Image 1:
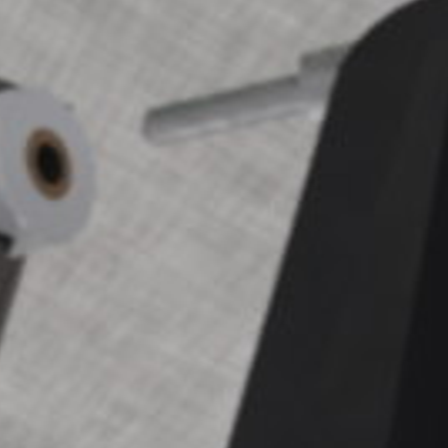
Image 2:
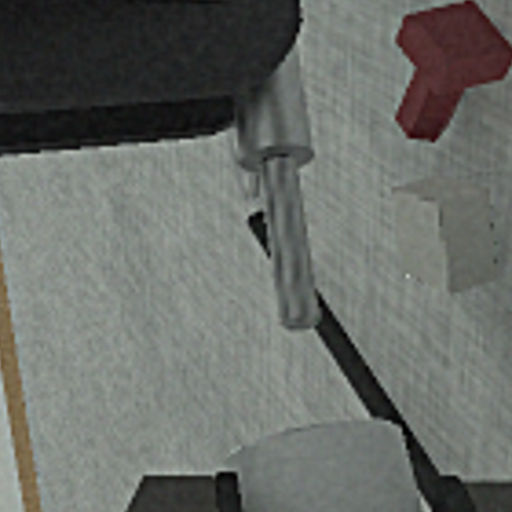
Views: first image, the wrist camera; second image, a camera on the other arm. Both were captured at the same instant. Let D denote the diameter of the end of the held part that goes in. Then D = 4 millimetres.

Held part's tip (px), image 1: (148, 128)
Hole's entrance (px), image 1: (49, 163)
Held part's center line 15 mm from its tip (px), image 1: (286, 96)
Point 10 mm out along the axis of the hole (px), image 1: (133, 141)
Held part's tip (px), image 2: (300, 327)
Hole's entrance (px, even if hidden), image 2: (311, 443)
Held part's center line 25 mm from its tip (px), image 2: (268, 99)
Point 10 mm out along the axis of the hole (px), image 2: (288, 341)
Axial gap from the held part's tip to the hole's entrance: 11.3 mm
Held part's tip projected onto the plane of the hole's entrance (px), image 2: (327, 441)
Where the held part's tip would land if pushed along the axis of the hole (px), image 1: (54, 154)

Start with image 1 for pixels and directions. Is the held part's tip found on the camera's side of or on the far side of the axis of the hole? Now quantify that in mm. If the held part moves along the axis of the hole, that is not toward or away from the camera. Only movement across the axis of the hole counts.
Far side, 1.3 mm

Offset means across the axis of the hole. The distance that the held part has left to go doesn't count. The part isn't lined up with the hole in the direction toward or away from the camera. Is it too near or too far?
Too far

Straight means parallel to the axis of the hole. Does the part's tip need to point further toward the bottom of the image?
Yes

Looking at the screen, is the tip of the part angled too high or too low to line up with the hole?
Too high

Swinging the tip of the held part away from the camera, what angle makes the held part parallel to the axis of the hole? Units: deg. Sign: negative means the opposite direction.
5

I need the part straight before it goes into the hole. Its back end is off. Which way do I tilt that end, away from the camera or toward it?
Toward the camera.
